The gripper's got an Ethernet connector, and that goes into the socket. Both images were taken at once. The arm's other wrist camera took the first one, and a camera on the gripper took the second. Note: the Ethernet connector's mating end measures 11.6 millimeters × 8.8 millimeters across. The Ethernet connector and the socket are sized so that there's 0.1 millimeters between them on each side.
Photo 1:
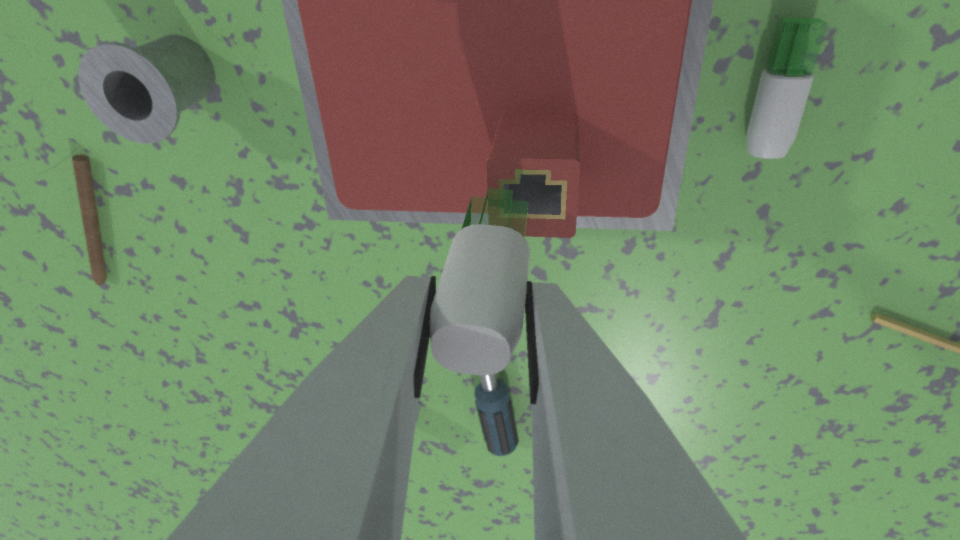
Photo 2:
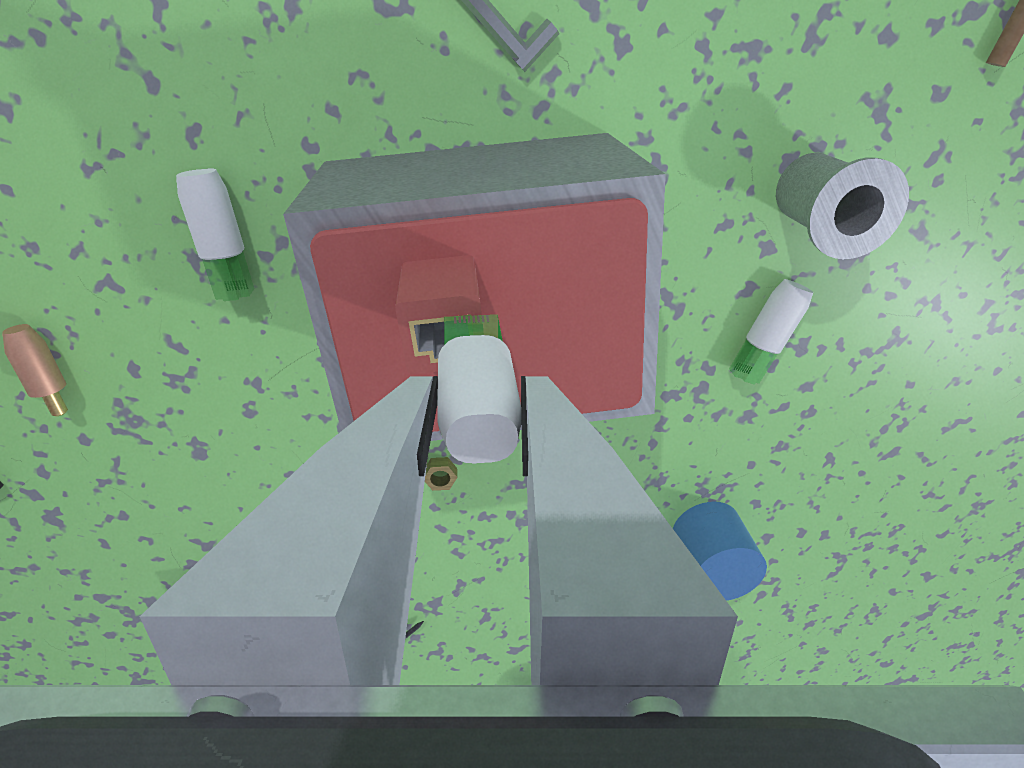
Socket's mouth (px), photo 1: (532, 199)
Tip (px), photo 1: (499, 212)
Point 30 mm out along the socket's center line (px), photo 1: (522, 285)
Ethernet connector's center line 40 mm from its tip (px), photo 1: (471, 342)
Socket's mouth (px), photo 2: (442, 335)
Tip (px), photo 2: (471, 328)
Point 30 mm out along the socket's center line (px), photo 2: (442, 407)
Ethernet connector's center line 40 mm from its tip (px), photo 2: (481, 433)
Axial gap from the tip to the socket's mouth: 2.3 mm
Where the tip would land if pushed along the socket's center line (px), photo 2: (471, 324)
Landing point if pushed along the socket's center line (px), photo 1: (500, 207)
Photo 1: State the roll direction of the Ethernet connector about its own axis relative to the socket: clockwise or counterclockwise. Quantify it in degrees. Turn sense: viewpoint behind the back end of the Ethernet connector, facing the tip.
Clockwise, 4°
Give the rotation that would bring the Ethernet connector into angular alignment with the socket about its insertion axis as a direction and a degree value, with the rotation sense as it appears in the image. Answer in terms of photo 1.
anticlockwise 4 deg
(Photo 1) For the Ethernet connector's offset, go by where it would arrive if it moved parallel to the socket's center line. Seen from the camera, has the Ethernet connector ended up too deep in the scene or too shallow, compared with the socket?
Too deep
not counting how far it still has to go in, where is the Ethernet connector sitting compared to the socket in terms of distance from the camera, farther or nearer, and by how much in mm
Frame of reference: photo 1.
farther, 2.9 mm
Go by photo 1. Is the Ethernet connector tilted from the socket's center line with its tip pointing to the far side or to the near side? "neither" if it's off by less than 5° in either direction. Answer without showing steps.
neither
